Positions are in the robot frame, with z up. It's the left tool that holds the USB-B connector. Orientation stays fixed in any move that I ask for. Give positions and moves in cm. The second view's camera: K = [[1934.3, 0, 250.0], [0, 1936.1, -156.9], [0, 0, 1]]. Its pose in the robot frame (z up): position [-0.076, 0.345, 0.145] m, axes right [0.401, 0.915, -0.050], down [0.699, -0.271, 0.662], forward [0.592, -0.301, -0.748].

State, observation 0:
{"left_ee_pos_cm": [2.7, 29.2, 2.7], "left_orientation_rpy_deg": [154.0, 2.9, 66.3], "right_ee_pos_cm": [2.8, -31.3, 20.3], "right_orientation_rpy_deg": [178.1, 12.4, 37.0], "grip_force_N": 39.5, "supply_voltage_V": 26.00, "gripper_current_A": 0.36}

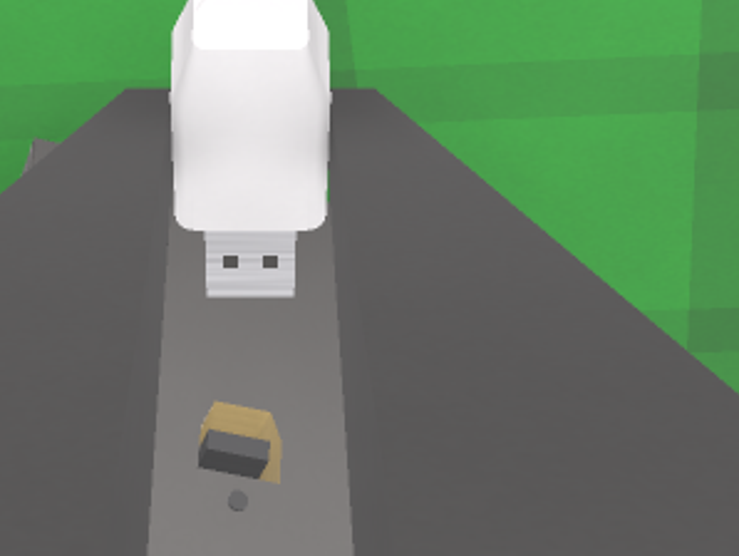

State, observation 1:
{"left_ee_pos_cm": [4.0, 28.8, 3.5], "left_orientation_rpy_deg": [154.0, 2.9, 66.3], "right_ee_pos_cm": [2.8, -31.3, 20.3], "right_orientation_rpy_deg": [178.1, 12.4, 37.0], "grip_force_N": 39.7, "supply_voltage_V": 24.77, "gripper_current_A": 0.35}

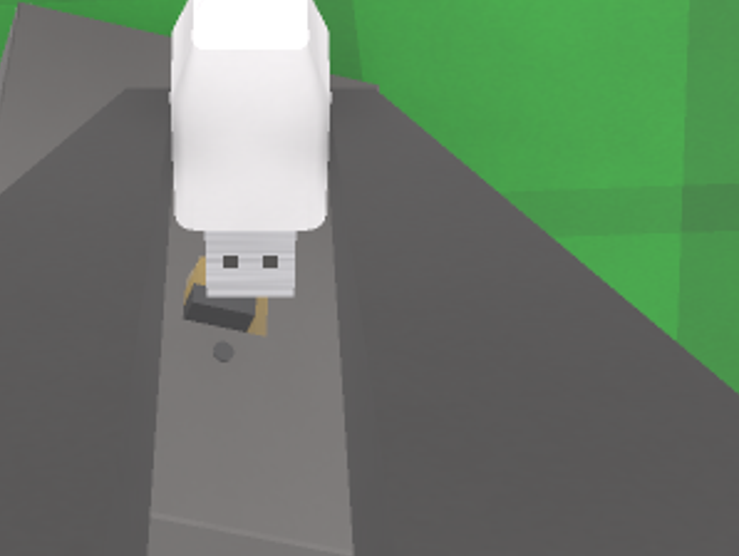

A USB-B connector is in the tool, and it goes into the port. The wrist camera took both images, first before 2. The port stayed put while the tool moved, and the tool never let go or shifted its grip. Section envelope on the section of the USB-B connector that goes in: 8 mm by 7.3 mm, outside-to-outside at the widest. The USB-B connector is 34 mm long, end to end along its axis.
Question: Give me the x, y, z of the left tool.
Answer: [4.0, 28.8, 3.5]

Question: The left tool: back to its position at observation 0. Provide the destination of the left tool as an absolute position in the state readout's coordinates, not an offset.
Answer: [2.7, 29.2, 2.7]
